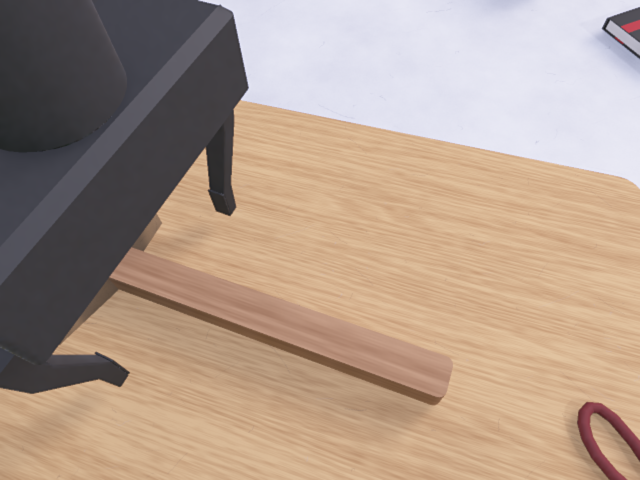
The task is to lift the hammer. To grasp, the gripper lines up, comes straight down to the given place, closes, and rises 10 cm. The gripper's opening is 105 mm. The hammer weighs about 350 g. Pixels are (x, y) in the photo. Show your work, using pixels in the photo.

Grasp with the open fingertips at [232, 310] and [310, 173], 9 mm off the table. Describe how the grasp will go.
Way in: a finger hits the hammer at [221, 301].
Answer: A finger hits the hammer on the way in.
